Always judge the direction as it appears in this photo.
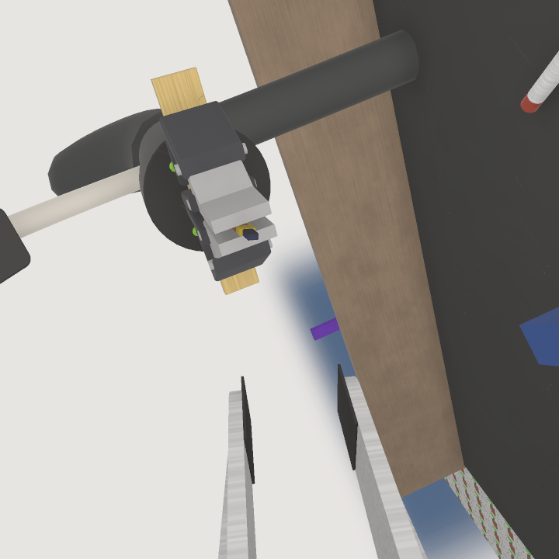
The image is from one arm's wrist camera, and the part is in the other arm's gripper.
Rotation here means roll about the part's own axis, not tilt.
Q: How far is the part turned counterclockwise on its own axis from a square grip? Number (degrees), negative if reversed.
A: -17
